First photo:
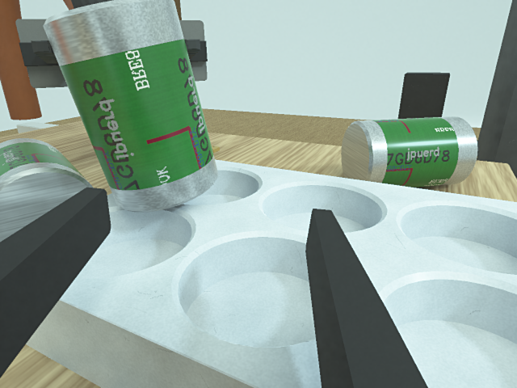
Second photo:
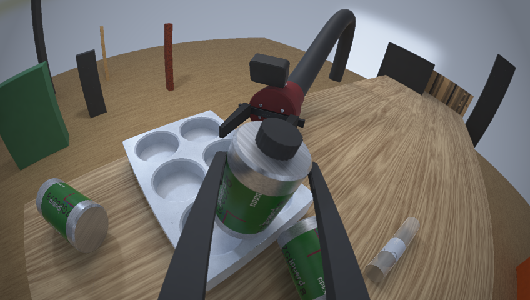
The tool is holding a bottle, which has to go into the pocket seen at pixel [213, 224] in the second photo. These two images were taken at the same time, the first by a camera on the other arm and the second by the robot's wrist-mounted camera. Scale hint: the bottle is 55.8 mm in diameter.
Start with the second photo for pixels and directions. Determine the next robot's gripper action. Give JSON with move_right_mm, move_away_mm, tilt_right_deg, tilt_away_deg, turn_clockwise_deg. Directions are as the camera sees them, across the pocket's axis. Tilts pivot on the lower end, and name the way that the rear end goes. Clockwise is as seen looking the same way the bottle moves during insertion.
{"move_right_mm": -25.6, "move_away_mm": -10.5, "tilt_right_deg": -11, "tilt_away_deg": 1, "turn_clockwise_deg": 0}
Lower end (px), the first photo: (169, 188)
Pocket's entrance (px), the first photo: (208, 182)
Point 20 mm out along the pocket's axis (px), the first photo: (206, 150)
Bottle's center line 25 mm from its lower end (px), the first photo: (154, 144)
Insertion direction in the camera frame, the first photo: [0.02, 0.92, 0.39]
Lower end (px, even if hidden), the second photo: (241, 213)
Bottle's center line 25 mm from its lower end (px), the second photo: (248, 198)
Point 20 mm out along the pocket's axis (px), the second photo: (212, 212)
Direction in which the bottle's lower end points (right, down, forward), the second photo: [-0.34, 0.72, 0.61]
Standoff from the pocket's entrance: 5.0 mm
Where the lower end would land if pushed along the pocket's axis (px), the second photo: (240, 215)
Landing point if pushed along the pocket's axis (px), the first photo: (170, 196)
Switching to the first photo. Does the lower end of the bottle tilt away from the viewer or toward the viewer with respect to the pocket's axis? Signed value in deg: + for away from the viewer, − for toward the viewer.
+1
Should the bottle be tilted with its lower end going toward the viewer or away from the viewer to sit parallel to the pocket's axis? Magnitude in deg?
1° toward
